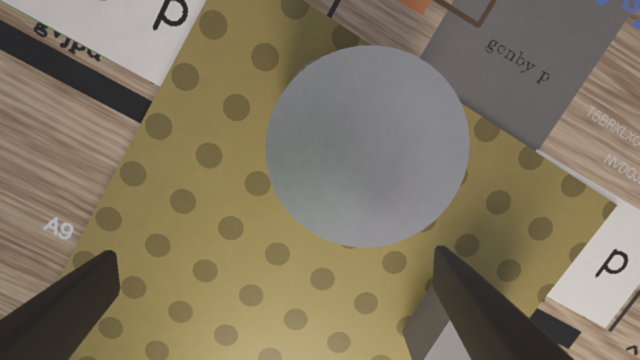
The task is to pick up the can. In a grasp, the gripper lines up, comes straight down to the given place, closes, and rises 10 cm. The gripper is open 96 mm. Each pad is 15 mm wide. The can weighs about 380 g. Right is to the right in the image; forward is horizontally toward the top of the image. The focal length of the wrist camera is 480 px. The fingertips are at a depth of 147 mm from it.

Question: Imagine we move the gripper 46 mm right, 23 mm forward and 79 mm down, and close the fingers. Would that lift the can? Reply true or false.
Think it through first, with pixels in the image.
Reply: Open fingertips: (283, 150) and (493, 147)
Their height above the table: 66 mm
Way in: a finger hits the can at (273, 186).
Answer: false

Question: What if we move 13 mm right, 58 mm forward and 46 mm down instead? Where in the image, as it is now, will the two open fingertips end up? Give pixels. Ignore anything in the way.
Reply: (184, 72) and (444, 70)

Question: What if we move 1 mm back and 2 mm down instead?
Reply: (121, 270) and (431, 266)

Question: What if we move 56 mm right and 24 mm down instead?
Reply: (302, 240) and (570, 237)

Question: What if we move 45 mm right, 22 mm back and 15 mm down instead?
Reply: (271, 309) and (546, 304)

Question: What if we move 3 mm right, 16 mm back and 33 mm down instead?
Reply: (165, 272) and (417, 269)

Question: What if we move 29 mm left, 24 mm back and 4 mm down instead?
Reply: (41, 335) and (338, 330)

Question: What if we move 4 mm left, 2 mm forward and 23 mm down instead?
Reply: (131, 236) and (405, 233)

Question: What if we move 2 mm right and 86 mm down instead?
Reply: (191, 194) and (391, 191)
